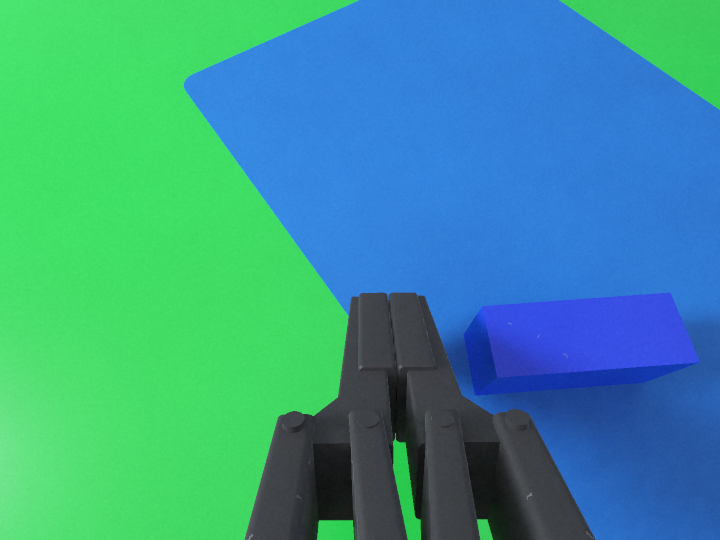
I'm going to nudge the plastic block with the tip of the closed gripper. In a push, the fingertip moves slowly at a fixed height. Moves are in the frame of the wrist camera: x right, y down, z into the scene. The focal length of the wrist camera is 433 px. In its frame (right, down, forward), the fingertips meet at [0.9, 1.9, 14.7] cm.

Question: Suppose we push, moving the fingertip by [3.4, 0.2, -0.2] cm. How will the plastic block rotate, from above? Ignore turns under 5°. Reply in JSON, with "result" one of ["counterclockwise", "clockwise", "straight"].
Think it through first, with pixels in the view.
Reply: The push goes from [387, 325] to [490, 332].
In the view, it goes mostly right.
The center of mass is at [567, 346]. Projected to the push's height, it's at [574, 342].
The push's line passes through the center of mass.
Pushing right, through the center of mass, slides it with almost no turn.
Answer: {"result": "straight"}

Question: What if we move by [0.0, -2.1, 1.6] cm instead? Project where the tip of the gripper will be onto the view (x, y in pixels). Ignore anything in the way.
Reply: [384, 263]

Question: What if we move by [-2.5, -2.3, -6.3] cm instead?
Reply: [281, 248]
